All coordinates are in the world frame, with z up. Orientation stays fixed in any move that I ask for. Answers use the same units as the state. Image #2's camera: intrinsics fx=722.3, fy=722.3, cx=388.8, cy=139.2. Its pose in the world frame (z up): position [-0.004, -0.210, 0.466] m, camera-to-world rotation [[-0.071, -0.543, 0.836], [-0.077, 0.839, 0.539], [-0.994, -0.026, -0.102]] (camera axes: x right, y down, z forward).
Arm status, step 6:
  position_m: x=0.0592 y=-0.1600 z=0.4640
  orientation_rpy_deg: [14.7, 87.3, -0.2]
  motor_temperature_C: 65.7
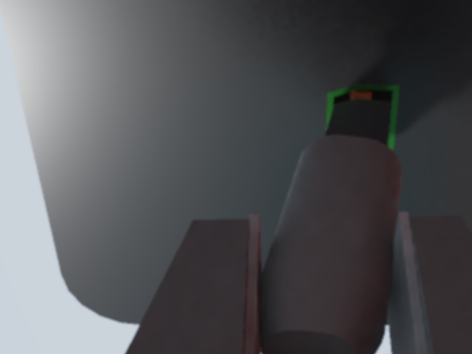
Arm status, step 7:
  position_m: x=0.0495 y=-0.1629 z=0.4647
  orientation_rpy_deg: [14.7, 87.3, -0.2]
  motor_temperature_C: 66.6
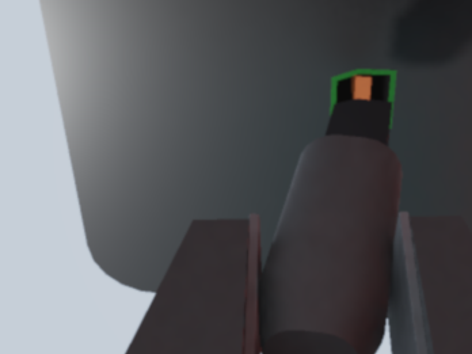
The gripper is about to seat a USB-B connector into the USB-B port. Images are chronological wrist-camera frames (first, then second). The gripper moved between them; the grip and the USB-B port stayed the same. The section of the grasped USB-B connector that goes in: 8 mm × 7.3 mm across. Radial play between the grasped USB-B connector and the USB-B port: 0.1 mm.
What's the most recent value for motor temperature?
66.6 C
